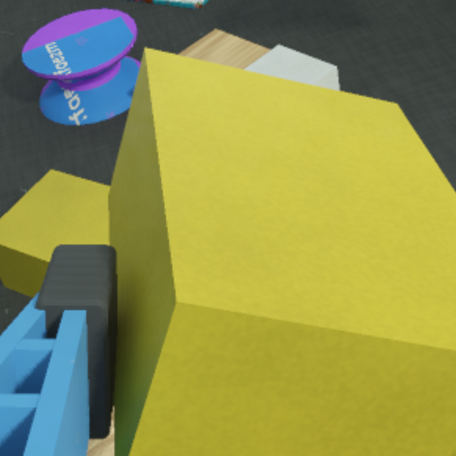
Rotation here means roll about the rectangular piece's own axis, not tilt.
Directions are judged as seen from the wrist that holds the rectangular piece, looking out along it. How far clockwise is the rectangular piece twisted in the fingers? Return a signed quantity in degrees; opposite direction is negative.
14

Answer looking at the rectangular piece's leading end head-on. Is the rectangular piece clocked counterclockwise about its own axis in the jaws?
Yes
